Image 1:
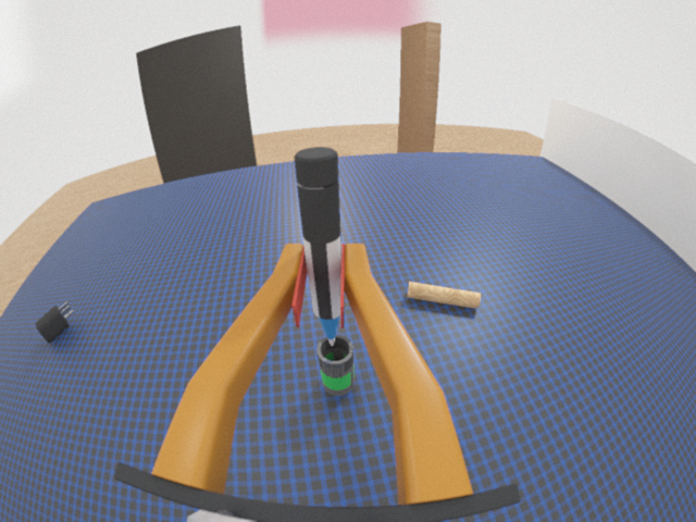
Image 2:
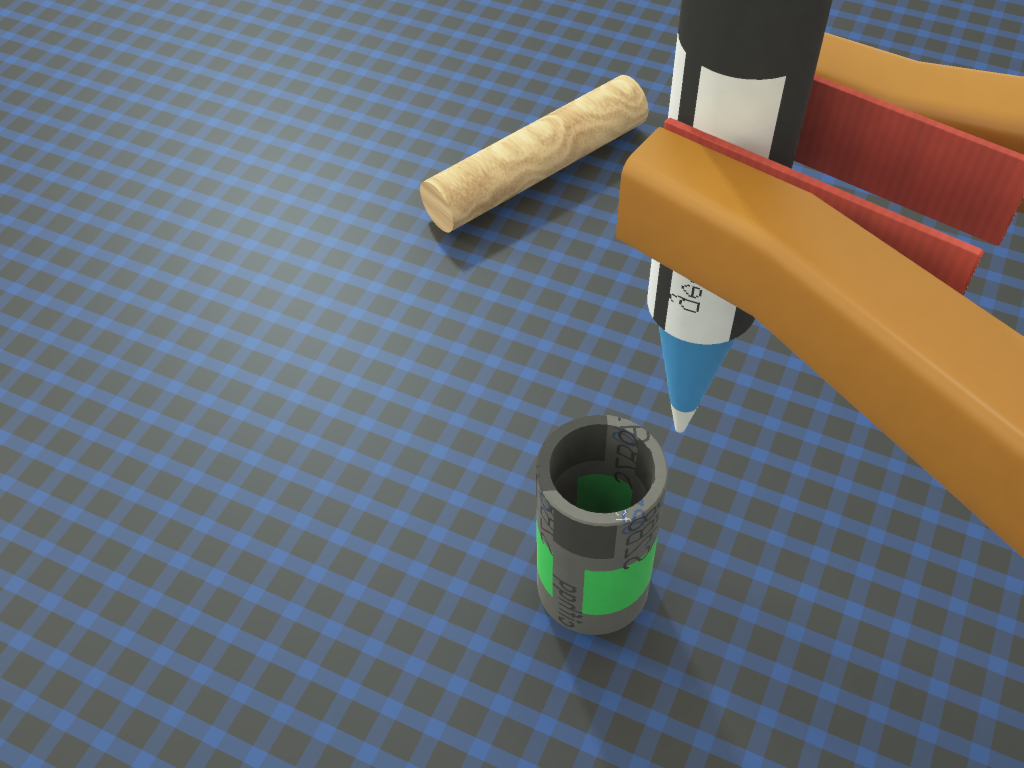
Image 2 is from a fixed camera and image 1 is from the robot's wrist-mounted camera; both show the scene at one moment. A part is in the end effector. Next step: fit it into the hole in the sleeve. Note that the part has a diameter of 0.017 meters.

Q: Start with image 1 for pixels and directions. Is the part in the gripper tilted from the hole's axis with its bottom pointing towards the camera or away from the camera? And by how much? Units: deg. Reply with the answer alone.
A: 0°

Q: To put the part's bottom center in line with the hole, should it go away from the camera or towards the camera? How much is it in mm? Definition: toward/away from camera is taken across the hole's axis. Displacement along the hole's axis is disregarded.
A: 15.3 mm away

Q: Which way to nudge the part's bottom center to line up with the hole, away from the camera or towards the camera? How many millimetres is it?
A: 15.3 mm away

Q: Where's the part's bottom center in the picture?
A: (332, 344)

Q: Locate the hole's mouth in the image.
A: (335, 348)

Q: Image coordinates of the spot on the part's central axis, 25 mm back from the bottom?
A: (329, 319)

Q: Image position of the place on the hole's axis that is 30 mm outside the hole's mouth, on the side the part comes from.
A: (332, 323)

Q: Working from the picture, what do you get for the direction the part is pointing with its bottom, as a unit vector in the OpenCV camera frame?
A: [0.02, 0.79, 0.62]

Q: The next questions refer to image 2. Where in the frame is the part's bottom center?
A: (679, 428)

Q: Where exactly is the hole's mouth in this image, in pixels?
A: (602, 467)

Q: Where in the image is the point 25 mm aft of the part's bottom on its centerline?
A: (695, 341)

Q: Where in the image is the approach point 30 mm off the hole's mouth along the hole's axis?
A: (609, 379)

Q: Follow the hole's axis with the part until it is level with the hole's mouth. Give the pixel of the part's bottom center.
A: (666, 504)

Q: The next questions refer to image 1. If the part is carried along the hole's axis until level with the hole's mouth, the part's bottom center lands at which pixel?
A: (334, 366)

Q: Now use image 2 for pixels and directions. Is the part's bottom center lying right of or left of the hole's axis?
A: right
